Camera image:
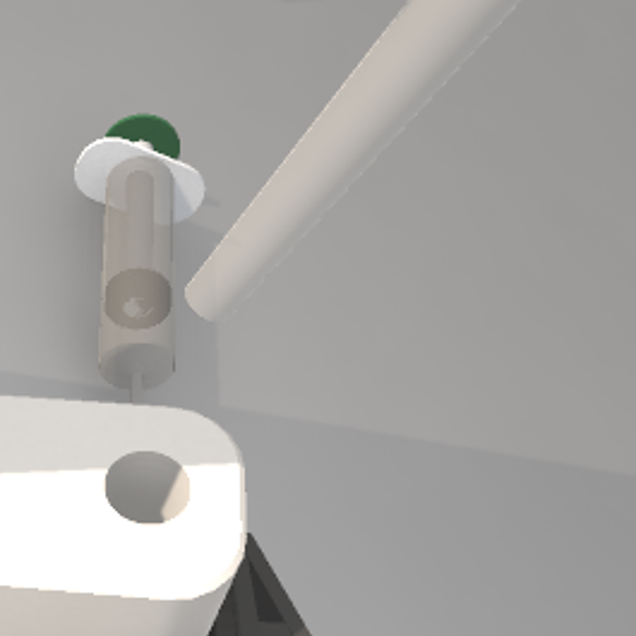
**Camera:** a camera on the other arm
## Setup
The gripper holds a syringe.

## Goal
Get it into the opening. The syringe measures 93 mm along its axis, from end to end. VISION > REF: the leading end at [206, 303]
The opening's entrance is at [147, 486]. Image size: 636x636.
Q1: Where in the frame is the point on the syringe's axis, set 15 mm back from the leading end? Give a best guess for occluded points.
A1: [428, 40]
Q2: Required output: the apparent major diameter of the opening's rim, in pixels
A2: 88 px
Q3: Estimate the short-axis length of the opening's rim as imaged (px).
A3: 73 px
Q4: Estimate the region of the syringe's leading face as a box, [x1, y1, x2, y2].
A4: [184, 284, 227, 323]
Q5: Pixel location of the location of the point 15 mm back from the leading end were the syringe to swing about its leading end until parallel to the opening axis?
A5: [272, 19]
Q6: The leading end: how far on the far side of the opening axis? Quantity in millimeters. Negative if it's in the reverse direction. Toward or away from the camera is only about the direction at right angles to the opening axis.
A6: -2.9
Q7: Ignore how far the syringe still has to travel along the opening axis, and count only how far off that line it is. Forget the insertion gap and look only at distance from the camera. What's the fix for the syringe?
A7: Move it away from the camera.
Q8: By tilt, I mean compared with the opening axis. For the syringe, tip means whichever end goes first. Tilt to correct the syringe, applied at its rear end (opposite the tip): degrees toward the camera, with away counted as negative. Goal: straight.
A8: 13°
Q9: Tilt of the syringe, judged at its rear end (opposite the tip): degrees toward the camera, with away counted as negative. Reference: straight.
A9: -13°
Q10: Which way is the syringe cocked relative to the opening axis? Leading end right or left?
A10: left
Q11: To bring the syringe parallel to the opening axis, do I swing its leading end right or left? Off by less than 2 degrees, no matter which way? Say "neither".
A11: right
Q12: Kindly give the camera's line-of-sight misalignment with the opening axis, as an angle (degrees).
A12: 32 degrees
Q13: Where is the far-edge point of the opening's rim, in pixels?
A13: [155, 451]
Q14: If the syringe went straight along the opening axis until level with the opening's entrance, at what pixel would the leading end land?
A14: [155, 520]
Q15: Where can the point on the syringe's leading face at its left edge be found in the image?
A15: [184, 289]
